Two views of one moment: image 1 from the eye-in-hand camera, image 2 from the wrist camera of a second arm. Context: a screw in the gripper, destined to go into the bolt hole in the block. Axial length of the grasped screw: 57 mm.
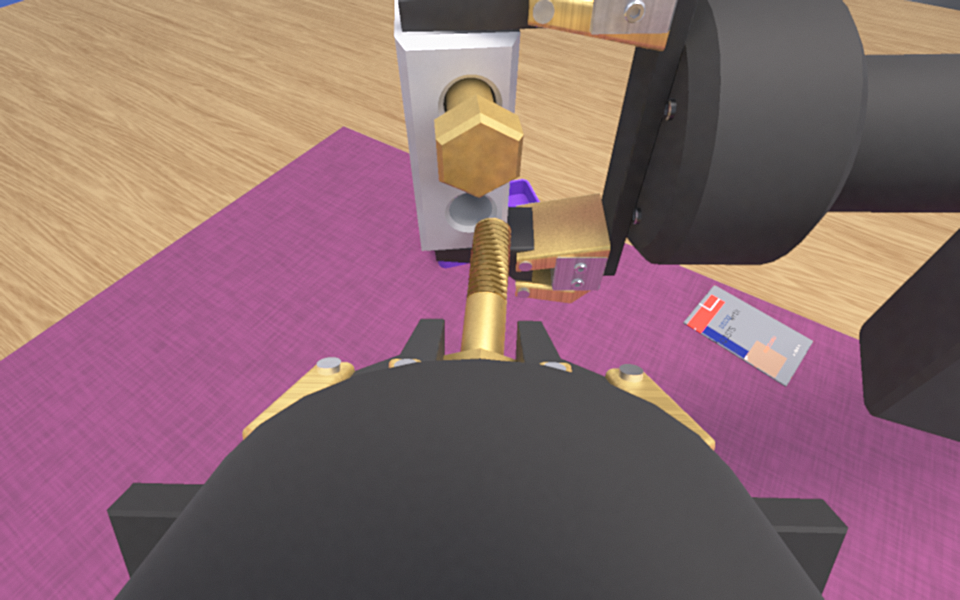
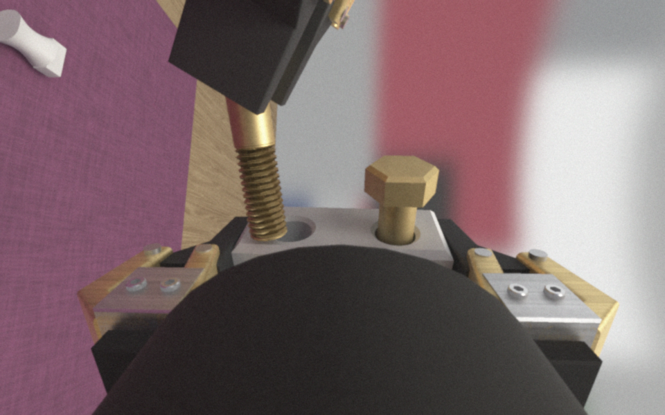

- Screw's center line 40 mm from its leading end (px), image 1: (483, 340)
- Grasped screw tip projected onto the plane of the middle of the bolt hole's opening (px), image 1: (491, 225)
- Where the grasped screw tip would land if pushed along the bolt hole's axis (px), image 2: (269, 238)
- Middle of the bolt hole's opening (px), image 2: (291, 228)
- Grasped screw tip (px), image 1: (492, 229)
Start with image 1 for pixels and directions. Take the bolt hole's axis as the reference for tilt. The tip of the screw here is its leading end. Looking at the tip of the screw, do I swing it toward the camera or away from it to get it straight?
Away
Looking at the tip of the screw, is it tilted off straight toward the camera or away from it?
Toward
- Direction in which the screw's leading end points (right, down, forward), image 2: [0.08, 0.94, 0.32]
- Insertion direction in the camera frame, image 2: [0.01, 0.87, 0.49]
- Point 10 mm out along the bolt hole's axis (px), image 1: (474, 235)
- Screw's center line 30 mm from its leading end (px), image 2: (253, 138)
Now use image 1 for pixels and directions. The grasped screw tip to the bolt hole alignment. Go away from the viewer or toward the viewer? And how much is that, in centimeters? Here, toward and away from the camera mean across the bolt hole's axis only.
Toward, 0.68 cm
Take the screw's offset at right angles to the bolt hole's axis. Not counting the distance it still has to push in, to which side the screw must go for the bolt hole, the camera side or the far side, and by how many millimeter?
To the camera side, 6.8 mm.
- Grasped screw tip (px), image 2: (269, 234)
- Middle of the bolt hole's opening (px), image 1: (471, 212)
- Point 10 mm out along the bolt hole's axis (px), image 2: (289, 201)
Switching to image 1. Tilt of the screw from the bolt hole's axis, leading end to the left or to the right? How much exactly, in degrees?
Right, 11°
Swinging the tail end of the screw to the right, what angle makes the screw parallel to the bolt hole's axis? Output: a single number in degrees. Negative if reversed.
11
